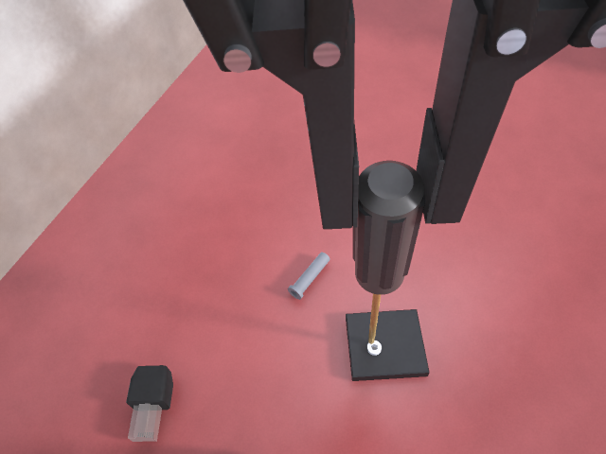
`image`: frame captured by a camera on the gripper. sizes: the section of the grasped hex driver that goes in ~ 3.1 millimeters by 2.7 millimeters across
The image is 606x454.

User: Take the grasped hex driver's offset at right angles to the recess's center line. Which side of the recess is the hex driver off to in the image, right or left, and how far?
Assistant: Left, 1.9 mm
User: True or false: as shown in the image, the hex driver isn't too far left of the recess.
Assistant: False
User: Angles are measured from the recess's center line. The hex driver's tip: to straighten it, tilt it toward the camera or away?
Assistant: Toward, by 7°.
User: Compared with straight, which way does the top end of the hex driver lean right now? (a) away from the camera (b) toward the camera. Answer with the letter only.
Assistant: b
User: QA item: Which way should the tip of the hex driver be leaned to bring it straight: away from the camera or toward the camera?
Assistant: The tip should be leaned 7° toward the camera.
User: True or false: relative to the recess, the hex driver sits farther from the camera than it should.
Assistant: True
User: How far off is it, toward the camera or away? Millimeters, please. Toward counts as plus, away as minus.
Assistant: -2.4 mm
